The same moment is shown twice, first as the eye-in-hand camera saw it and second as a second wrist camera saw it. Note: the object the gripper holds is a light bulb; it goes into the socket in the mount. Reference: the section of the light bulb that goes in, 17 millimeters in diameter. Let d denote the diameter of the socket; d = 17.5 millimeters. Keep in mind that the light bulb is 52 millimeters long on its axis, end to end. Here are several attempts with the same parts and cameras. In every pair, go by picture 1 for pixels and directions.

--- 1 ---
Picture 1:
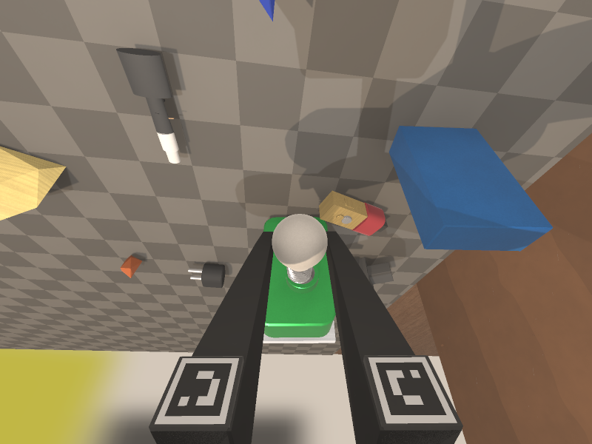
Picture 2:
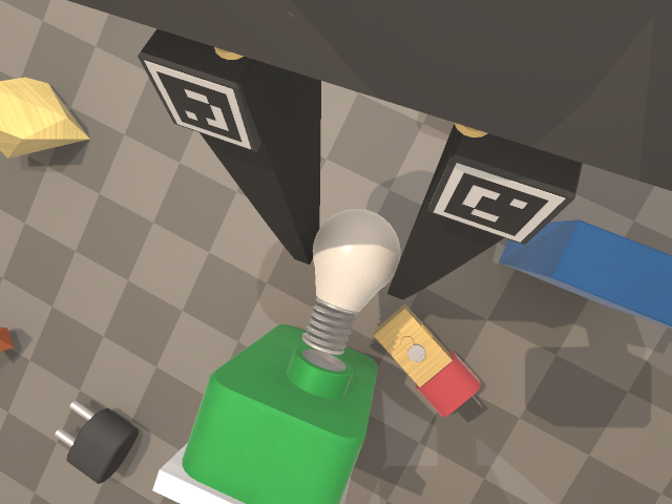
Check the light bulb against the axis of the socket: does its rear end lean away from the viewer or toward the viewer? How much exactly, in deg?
2° away
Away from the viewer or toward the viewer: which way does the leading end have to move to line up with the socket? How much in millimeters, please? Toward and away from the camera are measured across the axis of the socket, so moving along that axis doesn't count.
3.1 mm away
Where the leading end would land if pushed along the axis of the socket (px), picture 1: x=299, y=276
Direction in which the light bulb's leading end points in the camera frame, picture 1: [0.01, 0.64, 0.77]

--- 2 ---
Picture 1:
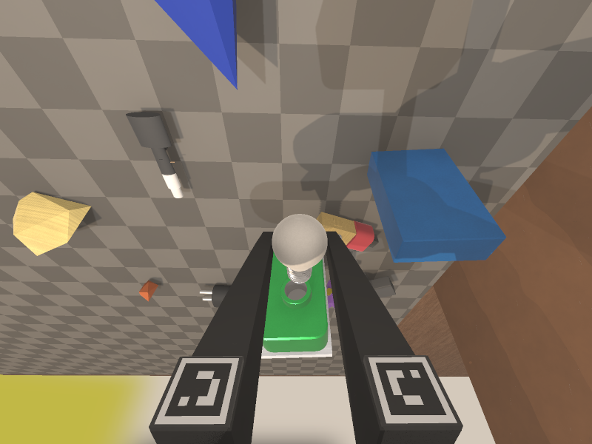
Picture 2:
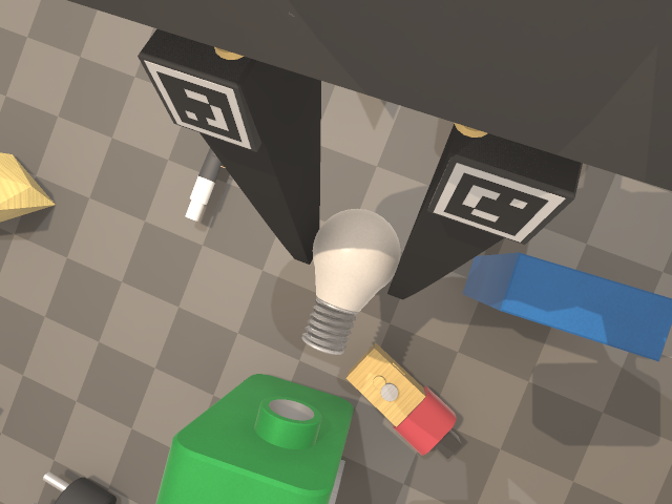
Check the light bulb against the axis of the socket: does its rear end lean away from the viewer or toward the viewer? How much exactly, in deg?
3° toward
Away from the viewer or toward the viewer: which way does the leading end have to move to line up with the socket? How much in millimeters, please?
2.3 mm away
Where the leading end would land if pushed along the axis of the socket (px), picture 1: x=302, y=290
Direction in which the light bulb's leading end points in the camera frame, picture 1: [0.01, 0.64, 0.77]

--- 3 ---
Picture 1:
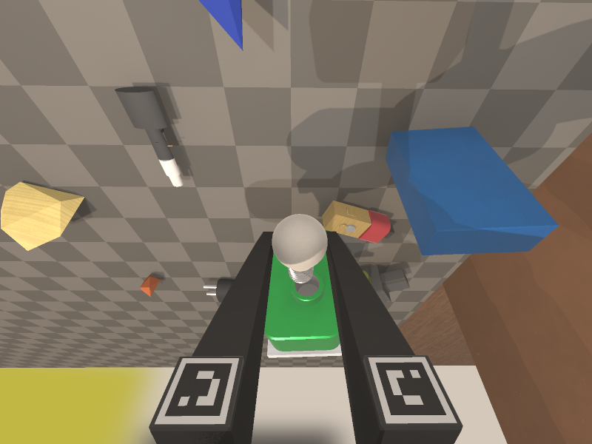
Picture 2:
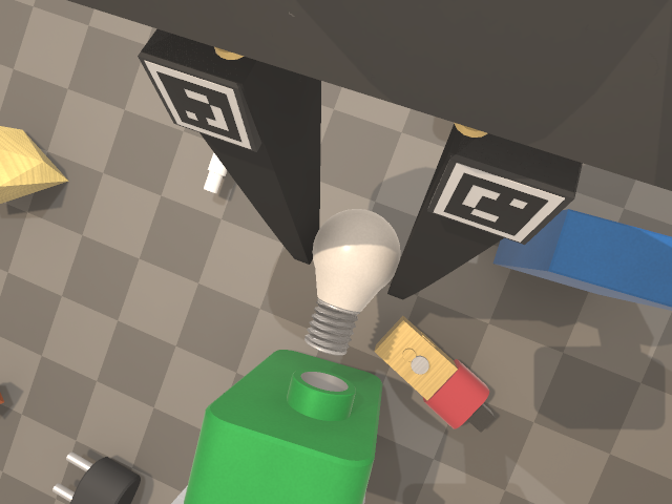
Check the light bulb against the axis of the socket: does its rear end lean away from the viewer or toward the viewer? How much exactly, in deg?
1° toward
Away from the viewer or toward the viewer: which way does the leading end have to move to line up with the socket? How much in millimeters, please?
3.9 mm toward
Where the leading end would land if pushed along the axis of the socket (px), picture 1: x=302, y=280
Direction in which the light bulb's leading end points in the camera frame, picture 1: [0.04, 0.64, 0.77]

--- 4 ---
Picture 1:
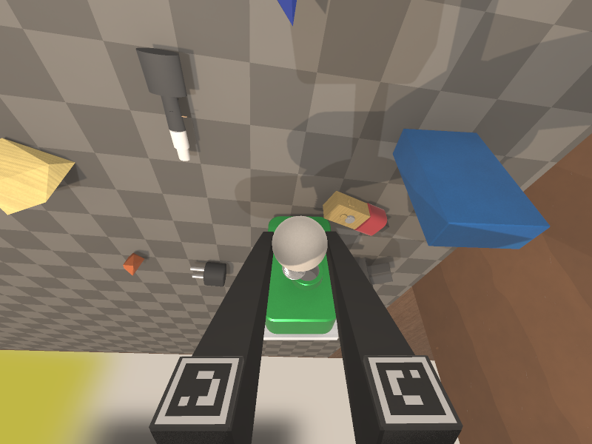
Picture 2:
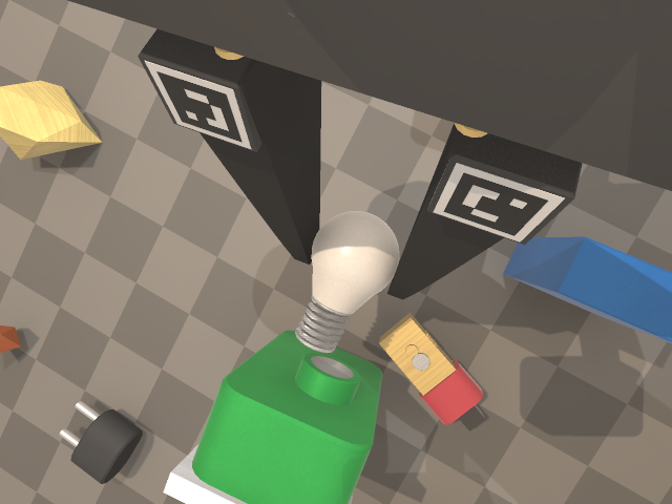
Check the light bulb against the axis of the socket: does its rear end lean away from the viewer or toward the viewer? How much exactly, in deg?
5° toward
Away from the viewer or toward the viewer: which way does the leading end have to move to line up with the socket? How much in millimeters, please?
3.9 mm away
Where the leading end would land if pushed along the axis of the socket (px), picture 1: x=294, y=273
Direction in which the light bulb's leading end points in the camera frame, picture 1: [-0.09, 0.55, 0.83]

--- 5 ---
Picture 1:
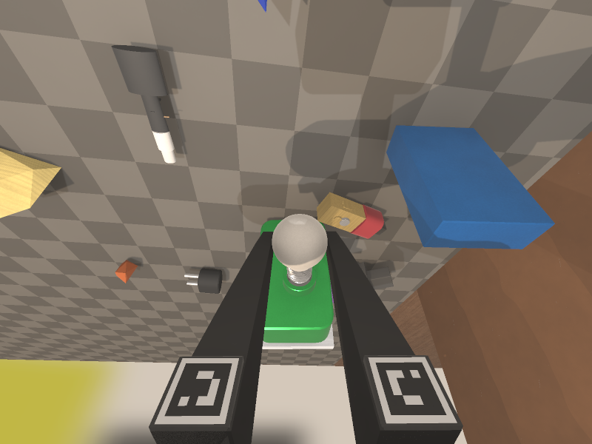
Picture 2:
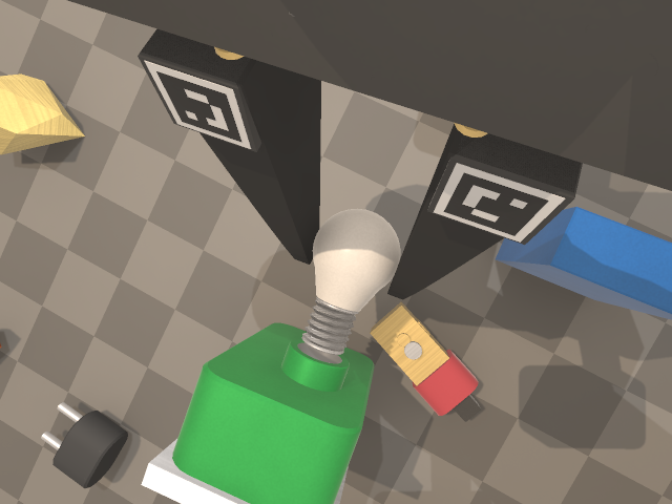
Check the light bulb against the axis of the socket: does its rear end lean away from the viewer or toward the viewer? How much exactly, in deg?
0°
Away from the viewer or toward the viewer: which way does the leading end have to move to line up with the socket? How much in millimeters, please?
0.0 mm
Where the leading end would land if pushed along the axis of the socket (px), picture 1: x=299, y=274
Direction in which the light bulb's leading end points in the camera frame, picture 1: [0.01, 0.64, 0.77]
